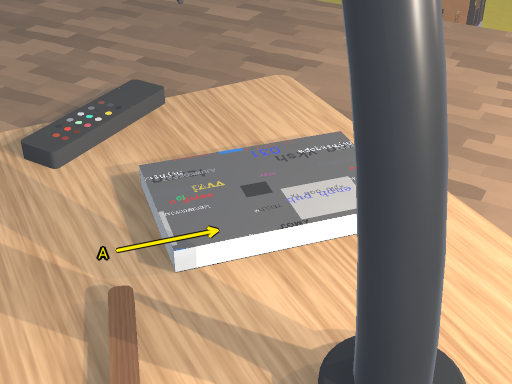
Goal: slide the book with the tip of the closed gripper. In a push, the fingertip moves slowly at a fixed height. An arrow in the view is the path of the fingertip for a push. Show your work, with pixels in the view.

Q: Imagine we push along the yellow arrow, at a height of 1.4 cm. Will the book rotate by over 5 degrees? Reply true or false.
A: Center of mass: (268, 193)
Path: (117, 250) to (217, 230)
Looking along the push, its line passes 4.3 cm right of the center of mass.
Pushing on the right turns it counterclockwise.
Answer: true
